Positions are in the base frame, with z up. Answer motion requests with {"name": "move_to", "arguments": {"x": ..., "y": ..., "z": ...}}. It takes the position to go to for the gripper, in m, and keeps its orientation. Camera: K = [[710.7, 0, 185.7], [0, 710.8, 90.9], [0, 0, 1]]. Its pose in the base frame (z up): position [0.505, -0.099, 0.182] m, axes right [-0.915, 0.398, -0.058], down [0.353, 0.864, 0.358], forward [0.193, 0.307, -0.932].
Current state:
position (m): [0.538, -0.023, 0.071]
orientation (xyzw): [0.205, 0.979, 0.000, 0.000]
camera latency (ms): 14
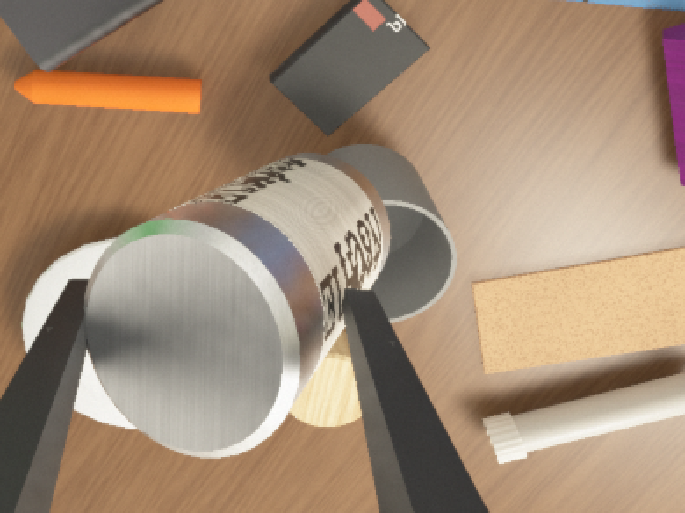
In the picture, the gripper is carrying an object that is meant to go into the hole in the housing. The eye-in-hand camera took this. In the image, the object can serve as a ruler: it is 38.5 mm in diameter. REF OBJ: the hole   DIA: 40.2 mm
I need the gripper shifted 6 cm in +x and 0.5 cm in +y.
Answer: {"name": "move_to", "arguments": {"x": 0.598, "y": -0.018, "z": 0.071}}
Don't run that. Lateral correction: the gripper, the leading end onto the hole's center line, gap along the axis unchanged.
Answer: {"name": "move_to", "arguments": {"x": 0.526, "y": 0.009, "z": 0.071}}
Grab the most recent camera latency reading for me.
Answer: 14 ms
